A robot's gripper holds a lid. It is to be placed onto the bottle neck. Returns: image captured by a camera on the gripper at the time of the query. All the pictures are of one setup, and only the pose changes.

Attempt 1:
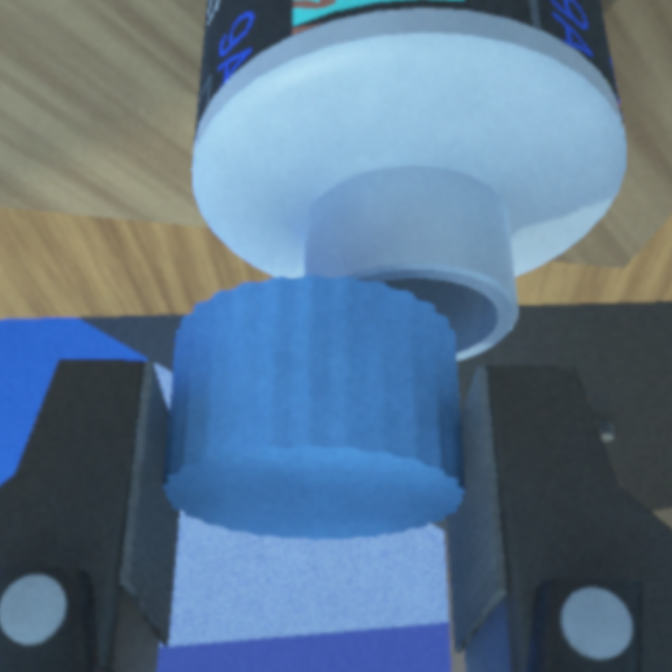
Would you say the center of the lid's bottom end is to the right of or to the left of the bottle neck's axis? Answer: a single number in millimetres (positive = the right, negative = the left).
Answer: -9.4
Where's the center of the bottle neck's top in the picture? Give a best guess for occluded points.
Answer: (409, 323)
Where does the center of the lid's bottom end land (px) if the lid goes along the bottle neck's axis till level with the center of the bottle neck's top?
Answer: (315, 310)
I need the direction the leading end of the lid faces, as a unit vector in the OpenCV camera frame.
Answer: [0.03, -0.88, 0.47]

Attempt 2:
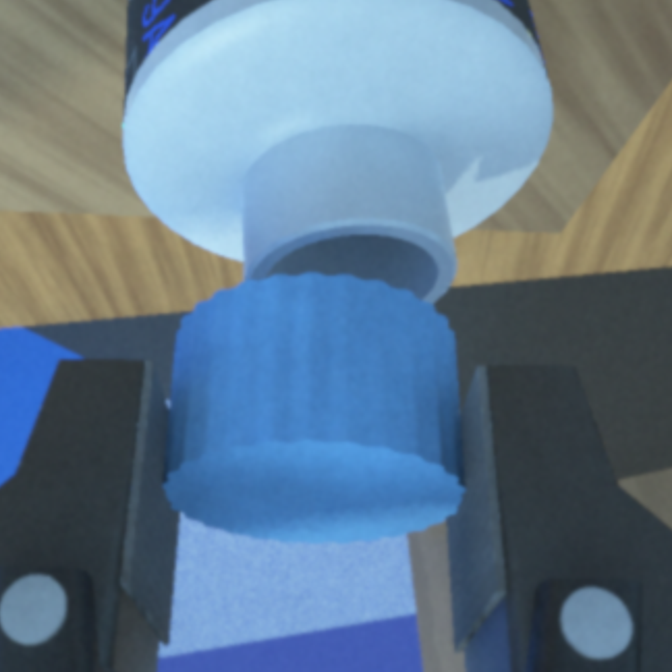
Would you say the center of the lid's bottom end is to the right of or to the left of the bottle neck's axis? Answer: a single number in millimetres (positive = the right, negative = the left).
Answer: -4.2
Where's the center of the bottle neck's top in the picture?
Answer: (350, 283)
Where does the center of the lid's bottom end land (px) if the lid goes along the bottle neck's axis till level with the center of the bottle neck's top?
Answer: (309, 285)
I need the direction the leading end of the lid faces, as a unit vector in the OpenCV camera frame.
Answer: [0.03, -0.87, 0.50]

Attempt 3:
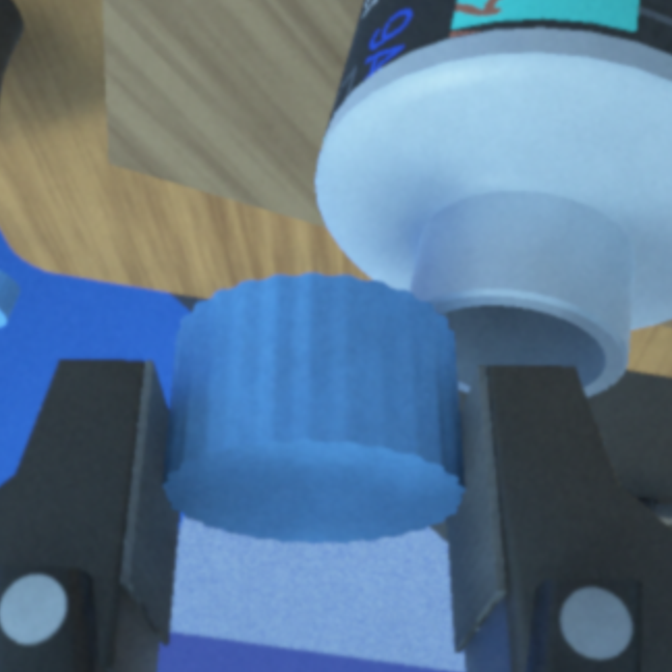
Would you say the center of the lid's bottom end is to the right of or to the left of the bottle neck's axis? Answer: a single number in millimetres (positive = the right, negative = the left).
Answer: -18.7
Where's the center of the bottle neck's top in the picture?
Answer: (510, 354)
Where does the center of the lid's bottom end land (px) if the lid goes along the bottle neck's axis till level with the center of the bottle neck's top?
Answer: (323, 314)
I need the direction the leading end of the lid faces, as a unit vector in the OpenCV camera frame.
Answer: [0.03, -0.87, 0.50]

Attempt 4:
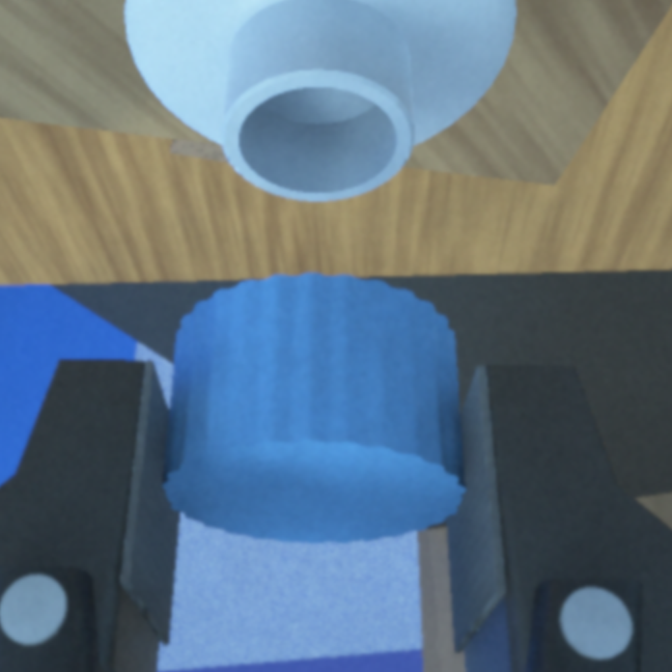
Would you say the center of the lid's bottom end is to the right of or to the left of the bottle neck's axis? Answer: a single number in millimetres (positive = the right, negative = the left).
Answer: 0.0
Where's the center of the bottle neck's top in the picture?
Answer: (317, 143)
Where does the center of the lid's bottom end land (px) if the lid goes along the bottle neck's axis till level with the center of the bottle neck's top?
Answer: (317, 143)
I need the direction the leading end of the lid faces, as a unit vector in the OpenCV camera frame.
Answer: [0.03, -0.87, 0.50]

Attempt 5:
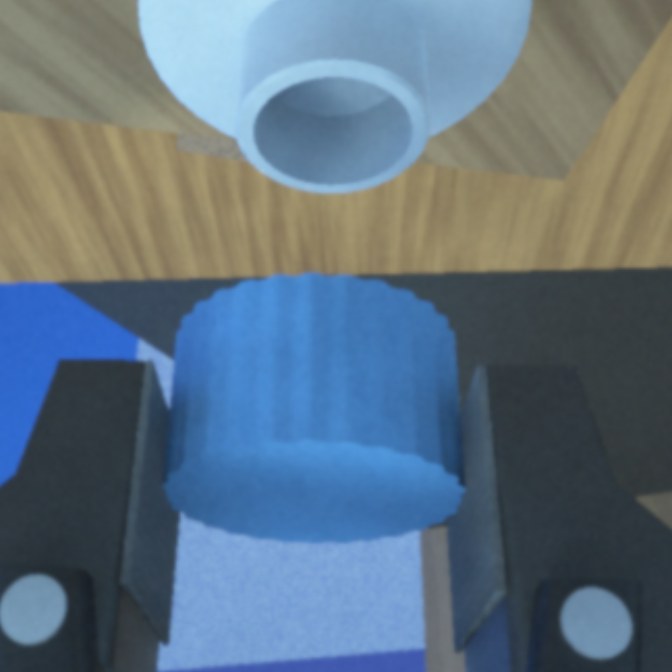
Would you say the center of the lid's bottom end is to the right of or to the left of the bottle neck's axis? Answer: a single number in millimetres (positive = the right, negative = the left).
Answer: -1.7
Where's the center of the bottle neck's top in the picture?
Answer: (332, 135)
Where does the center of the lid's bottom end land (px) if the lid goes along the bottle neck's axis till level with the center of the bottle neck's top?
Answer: (317, 139)
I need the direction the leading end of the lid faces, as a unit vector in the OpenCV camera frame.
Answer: [0.03, -0.87, 0.50]

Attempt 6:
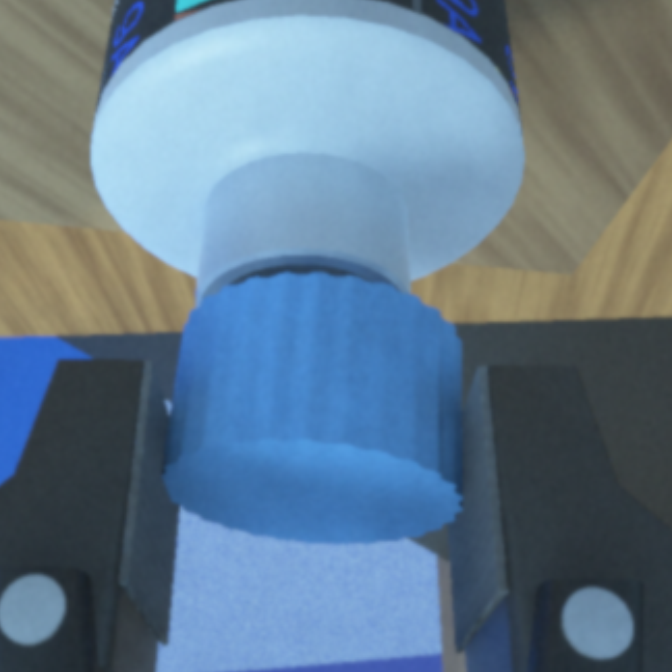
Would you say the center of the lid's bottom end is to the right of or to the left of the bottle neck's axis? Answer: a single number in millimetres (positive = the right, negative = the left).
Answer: +1.8
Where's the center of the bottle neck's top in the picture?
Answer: (303, 313)
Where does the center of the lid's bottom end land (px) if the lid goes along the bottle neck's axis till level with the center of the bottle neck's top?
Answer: (321, 312)
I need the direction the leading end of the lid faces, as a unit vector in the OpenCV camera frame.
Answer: [0.09, -0.86, 0.49]

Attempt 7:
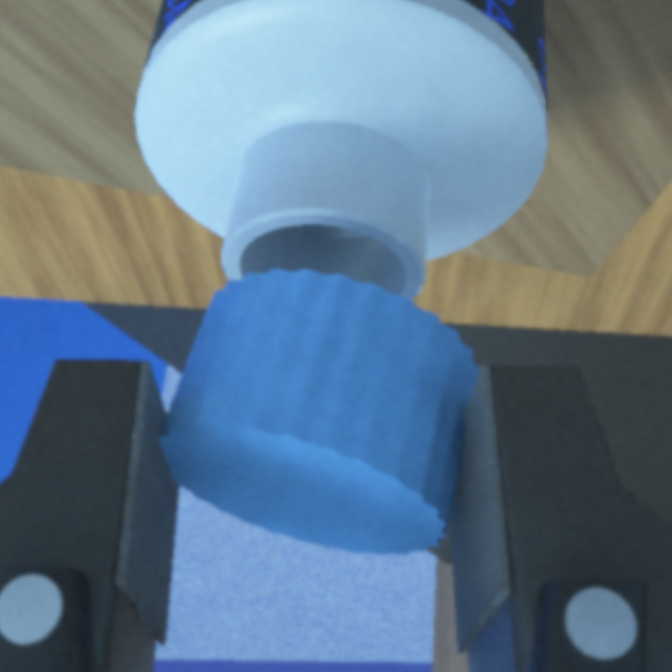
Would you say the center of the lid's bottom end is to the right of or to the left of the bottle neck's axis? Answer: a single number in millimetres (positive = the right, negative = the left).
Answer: +2.6
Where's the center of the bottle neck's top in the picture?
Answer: (322, 274)
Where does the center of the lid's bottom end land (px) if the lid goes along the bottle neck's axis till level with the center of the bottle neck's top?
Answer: (348, 262)
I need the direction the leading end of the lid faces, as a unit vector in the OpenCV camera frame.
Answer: [0.28, -0.84, 0.47]

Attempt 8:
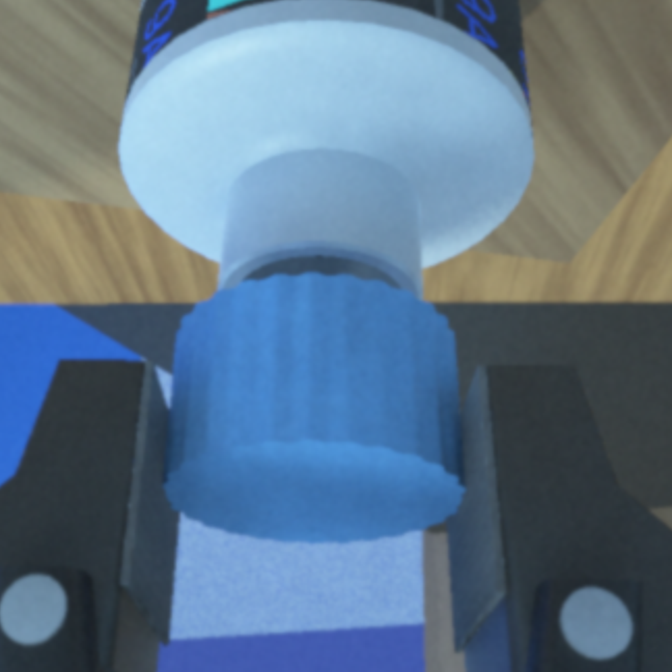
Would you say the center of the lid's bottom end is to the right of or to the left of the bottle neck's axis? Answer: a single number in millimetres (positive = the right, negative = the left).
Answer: -0.3
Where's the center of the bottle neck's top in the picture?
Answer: (319, 300)
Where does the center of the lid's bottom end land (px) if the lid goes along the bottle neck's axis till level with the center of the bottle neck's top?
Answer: (317, 280)
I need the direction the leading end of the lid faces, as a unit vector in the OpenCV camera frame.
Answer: [0.03, -0.87, 0.50]
